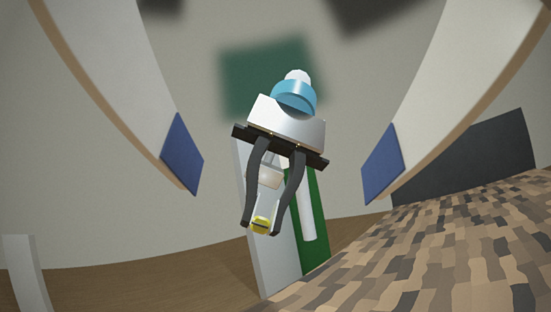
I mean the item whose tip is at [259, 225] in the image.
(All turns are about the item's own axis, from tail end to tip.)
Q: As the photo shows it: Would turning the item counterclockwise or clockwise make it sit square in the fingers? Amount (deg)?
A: 0.0°
